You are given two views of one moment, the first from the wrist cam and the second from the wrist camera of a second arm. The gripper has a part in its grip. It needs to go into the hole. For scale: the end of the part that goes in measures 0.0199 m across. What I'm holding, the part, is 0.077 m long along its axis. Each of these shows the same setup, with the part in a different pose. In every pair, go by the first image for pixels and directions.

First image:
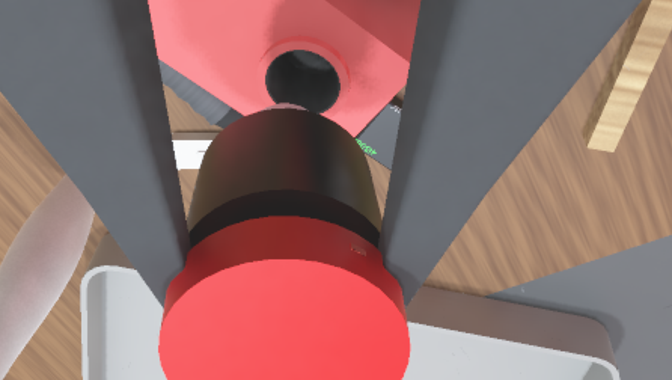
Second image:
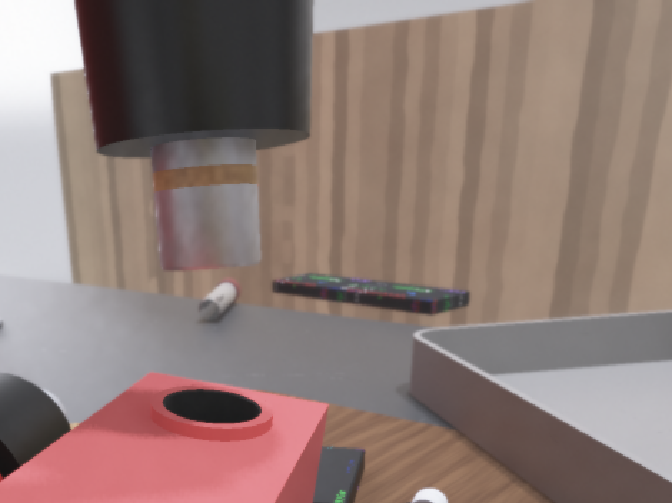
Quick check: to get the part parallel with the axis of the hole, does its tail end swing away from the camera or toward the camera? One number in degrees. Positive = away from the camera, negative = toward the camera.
+9

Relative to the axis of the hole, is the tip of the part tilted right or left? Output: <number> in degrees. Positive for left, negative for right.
+9
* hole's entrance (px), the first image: (302, 84)
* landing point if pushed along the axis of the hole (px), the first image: (303, 75)

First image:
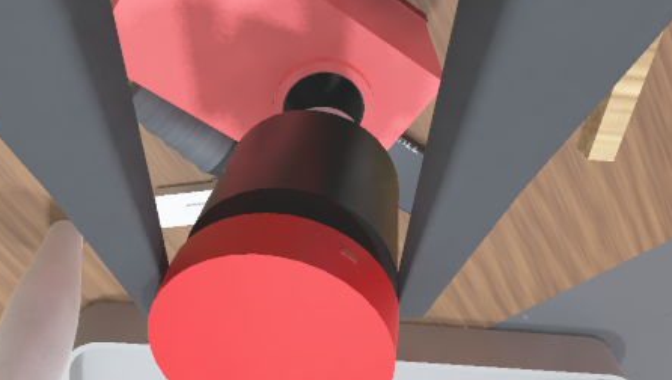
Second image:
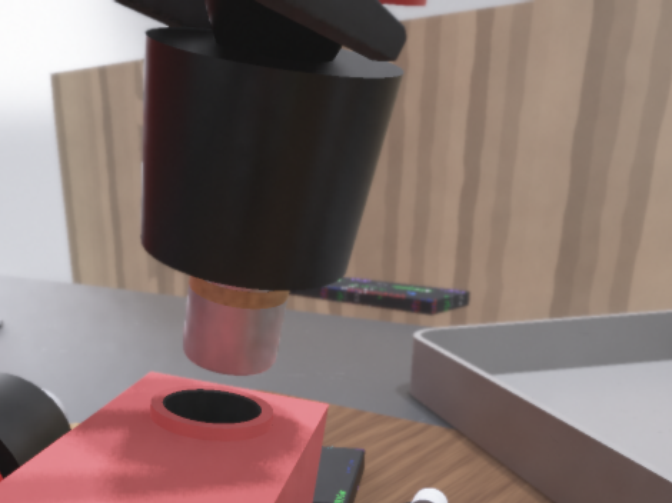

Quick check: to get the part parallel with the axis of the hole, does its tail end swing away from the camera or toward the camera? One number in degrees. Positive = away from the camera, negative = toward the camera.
+2

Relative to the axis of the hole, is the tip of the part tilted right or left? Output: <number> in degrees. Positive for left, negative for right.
-10
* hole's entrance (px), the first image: (323, 110)
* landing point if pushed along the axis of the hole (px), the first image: (322, 118)

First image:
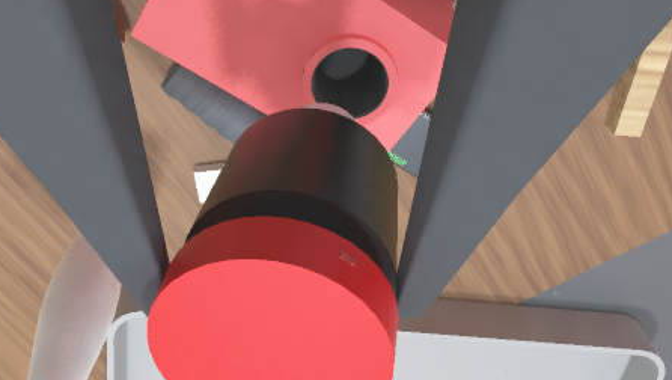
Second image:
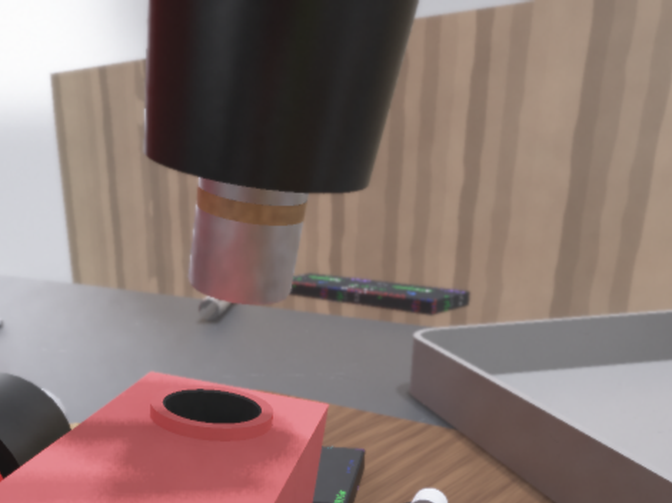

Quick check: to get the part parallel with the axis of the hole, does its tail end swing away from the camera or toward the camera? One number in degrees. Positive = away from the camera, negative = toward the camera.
0

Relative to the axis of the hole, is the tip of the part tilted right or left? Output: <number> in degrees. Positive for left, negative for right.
-7
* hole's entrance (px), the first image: (349, 84)
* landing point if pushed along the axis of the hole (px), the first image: (324, 87)
